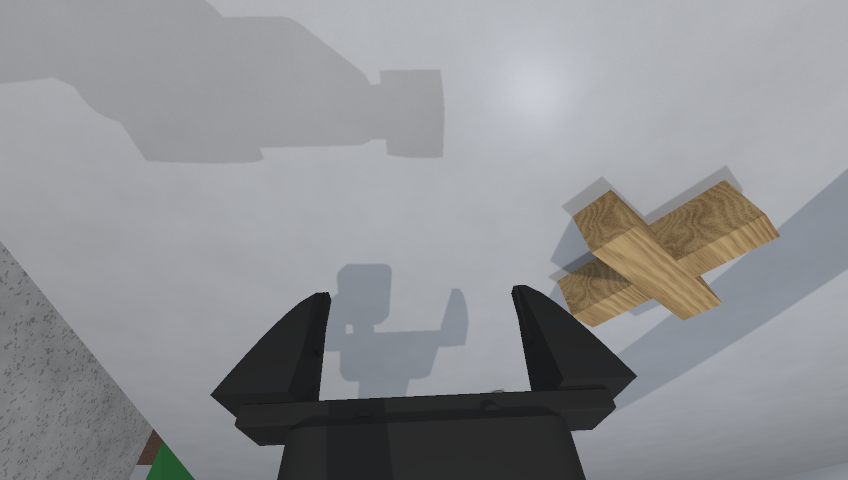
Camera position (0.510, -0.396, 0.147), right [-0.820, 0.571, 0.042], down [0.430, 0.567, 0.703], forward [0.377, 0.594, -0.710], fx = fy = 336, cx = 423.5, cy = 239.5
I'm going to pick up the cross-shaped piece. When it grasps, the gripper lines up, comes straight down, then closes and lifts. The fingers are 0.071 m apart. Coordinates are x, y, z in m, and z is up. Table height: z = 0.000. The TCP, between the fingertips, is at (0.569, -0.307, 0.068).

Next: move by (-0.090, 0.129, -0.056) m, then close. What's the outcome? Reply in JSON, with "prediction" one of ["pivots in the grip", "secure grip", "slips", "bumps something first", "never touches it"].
{"prediction": "secure grip"}
